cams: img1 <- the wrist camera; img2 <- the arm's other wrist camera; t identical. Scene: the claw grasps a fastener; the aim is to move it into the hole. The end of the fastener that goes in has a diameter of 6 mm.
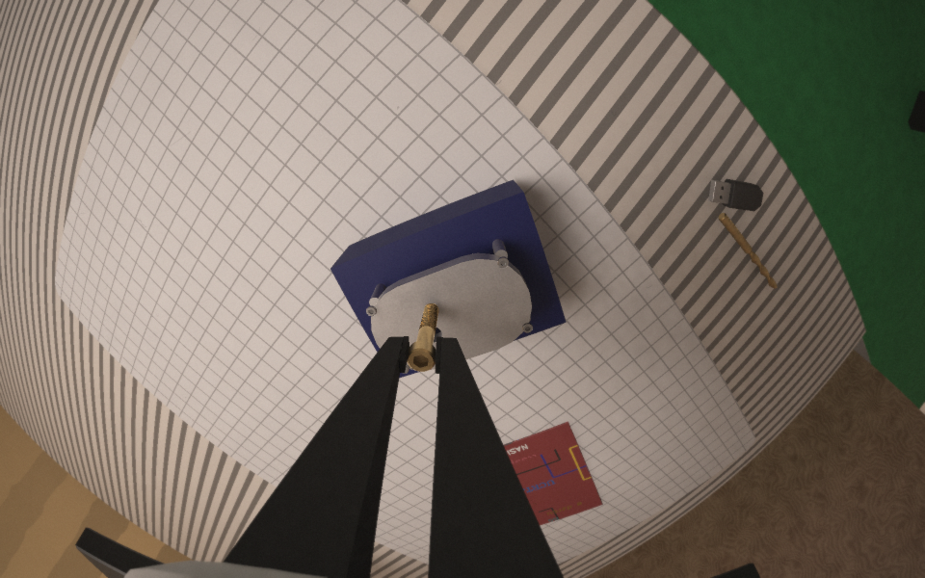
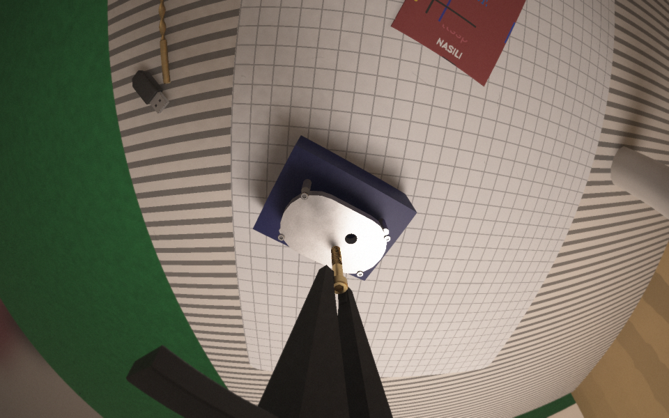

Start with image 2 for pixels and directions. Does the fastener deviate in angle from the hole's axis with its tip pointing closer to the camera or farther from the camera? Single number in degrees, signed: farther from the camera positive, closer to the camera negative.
-1
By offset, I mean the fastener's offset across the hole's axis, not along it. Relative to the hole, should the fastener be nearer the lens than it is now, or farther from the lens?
Nearer
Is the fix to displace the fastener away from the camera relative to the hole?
No
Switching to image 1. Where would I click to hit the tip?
(431, 309)
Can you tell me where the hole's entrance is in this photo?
(433, 334)
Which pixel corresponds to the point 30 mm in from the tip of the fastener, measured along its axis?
(422, 352)
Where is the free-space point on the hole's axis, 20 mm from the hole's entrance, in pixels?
(429, 362)
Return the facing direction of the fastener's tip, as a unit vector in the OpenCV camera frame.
[0.03, -0.42, 0.91]
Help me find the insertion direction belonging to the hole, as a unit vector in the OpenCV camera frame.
[0.00, -0.42, 0.91]
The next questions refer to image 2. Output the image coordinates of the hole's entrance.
(351, 238)
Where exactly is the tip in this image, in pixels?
(335, 249)
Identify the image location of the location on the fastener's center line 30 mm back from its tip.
(338, 281)
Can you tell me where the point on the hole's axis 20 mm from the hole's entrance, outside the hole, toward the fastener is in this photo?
(353, 258)
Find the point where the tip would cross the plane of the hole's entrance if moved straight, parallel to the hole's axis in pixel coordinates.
(335, 249)
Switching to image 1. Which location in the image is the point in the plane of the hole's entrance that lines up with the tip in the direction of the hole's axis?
(431, 309)
